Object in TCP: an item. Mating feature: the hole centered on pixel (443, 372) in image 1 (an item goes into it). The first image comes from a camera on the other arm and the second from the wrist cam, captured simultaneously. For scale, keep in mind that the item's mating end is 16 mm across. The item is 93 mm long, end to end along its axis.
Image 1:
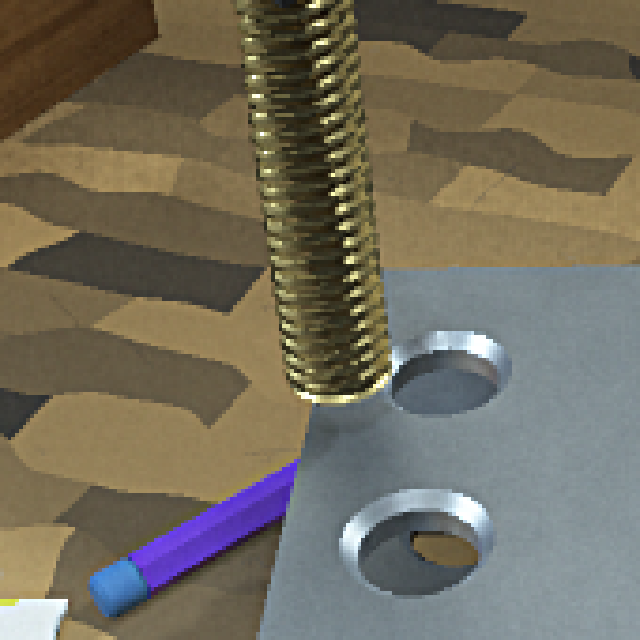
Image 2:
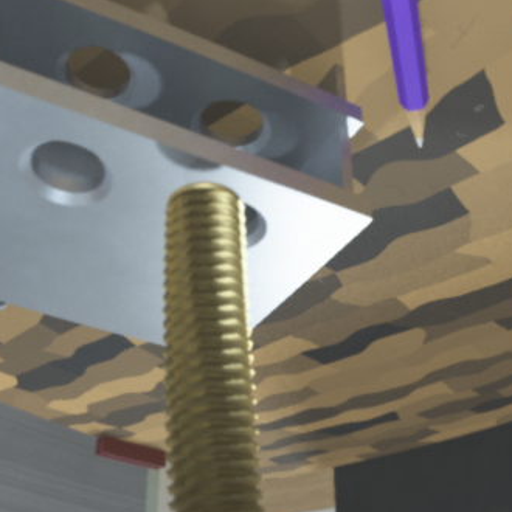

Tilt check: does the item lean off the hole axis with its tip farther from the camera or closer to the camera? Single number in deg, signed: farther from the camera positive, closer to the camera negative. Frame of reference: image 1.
-5.5

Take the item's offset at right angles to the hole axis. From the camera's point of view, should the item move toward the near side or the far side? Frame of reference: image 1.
Toward the far side.

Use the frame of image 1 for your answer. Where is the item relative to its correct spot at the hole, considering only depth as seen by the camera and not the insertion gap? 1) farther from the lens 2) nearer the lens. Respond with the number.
2
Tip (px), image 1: (340, 378)
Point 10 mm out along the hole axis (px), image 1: (437, 319)
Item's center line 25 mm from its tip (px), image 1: (320, 225)
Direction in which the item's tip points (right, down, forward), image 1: [0.03, 0.81, 0.59]
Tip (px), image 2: (204, 203)
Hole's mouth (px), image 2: (221, 226)
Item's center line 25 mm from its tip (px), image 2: (206, 316)
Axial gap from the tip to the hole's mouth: 7 mm
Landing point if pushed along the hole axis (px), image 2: (207, 178)
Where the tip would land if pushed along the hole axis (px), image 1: (345, 413)

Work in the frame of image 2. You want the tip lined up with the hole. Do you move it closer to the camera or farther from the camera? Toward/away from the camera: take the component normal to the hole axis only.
Farther
